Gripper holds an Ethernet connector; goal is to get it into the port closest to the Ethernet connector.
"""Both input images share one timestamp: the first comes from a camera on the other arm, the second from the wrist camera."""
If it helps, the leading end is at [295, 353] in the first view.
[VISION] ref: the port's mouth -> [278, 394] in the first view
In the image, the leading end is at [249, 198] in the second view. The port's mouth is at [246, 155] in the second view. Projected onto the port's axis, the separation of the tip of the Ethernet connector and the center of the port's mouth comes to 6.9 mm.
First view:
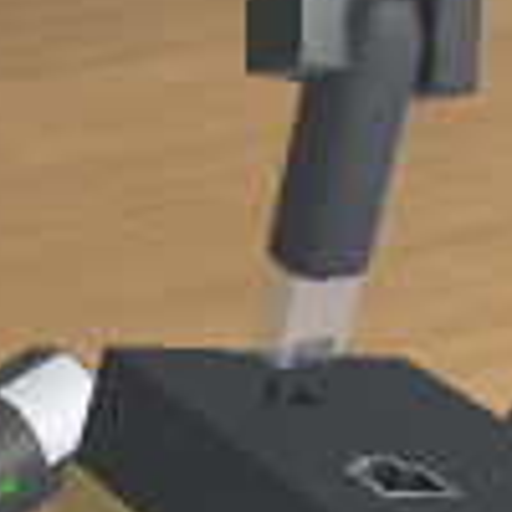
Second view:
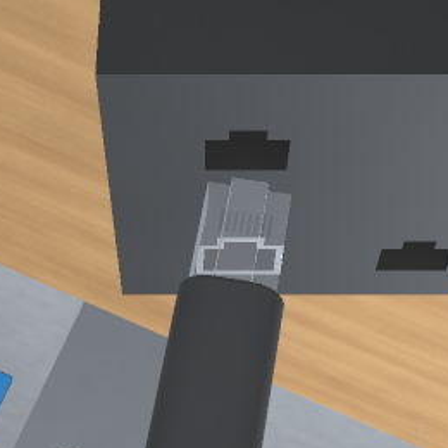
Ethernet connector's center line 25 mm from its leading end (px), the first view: [331, 196]
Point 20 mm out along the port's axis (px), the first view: [317, 266]
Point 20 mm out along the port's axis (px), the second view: [251, 276]
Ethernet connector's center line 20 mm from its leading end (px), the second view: [225, 330]
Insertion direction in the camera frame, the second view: [0.00, -0.84, 0.54]
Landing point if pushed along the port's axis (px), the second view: [247, 158]
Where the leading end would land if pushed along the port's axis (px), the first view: [282, 396]
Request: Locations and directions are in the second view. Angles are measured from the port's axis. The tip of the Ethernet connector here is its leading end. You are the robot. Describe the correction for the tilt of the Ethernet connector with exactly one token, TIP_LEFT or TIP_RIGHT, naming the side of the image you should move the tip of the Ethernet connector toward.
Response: TIP_LEFT
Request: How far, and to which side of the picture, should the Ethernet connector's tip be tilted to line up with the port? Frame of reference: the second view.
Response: 11° to the left
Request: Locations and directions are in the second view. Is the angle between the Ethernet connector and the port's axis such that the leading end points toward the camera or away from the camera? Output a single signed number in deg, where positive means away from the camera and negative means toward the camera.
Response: -5
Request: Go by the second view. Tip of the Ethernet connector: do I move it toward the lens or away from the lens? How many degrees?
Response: Away from the lens, 5°
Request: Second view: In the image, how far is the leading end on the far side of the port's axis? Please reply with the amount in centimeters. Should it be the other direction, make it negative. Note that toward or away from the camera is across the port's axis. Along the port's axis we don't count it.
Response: 0.08
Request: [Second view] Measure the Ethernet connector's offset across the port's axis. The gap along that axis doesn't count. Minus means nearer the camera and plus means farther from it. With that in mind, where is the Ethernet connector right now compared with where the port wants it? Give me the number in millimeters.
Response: +0.8 mm
